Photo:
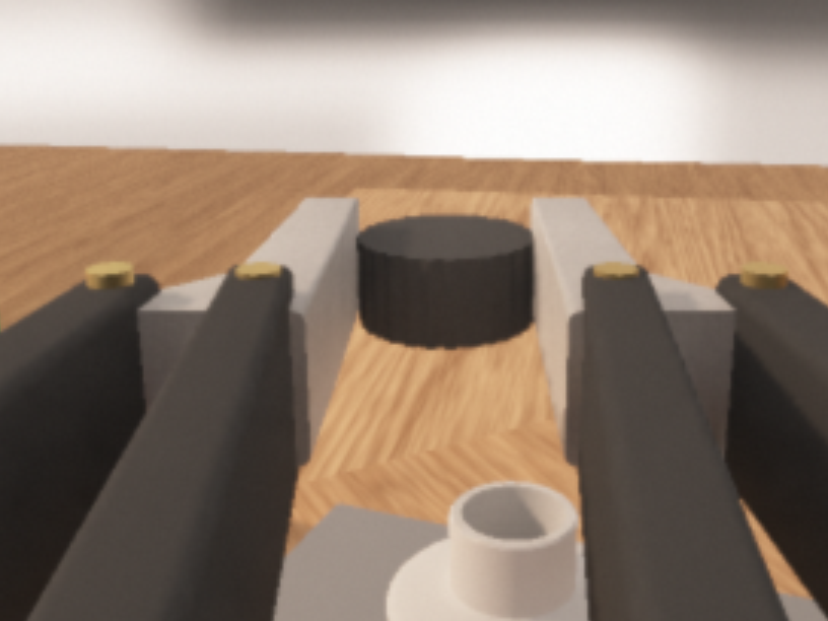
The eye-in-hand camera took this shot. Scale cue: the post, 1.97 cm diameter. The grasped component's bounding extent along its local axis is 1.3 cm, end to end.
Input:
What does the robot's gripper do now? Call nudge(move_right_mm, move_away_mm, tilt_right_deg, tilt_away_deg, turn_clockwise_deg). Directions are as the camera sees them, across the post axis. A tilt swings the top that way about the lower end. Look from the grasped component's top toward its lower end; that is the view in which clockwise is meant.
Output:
nudge(10.3, -5.2, 0, 0, 0)

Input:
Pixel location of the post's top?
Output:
(513, 511)

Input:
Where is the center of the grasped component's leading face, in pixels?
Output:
(447, 317)

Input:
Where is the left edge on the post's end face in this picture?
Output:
(449, 511)

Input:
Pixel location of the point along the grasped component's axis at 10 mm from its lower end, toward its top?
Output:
(446, 254)

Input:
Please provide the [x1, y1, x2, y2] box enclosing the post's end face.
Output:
[449, 480, 577, 547]

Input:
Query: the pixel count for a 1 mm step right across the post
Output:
6.5

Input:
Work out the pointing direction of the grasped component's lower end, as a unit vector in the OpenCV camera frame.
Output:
[0.00, 0.96, 0.27]

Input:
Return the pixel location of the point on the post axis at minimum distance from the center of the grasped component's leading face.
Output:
(516, 330)

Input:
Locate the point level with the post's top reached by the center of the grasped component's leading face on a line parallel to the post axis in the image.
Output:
(447, 494)

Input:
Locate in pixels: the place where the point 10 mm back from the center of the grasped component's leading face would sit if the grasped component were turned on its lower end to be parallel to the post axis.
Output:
(446, 254)

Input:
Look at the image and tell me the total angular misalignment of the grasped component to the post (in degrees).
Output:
0.2°
